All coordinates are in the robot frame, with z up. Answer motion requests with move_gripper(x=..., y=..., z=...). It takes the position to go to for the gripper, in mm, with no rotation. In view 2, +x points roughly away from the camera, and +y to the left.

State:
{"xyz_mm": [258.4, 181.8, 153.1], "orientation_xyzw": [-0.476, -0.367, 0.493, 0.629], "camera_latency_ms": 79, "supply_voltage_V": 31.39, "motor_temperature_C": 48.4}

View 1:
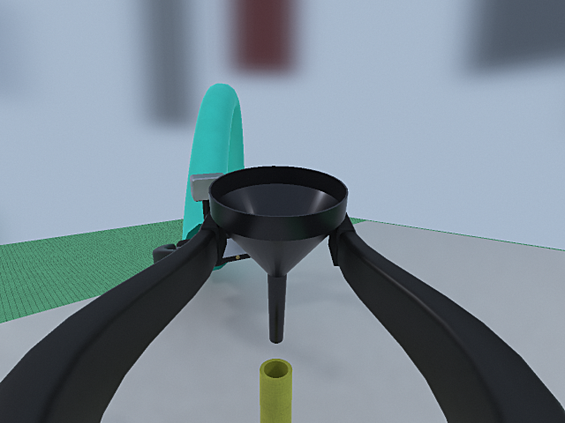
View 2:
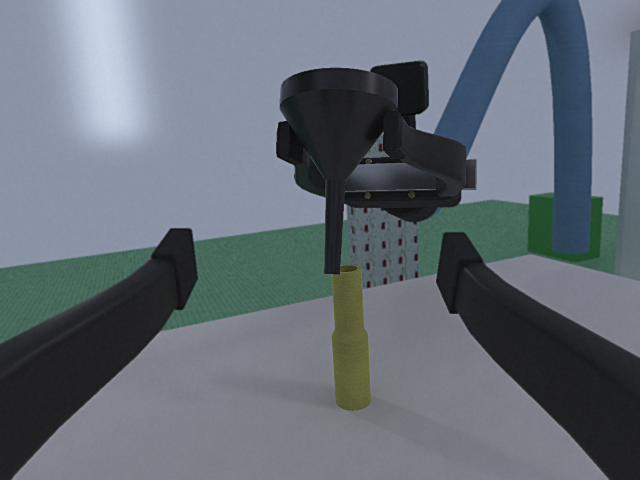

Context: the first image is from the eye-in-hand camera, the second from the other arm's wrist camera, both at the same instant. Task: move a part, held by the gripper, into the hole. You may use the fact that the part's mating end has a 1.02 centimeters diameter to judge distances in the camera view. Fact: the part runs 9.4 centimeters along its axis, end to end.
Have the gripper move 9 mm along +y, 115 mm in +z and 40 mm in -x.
move_gripper(x=218.4, y=190.8, z=268.1)

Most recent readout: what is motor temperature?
48.4 C
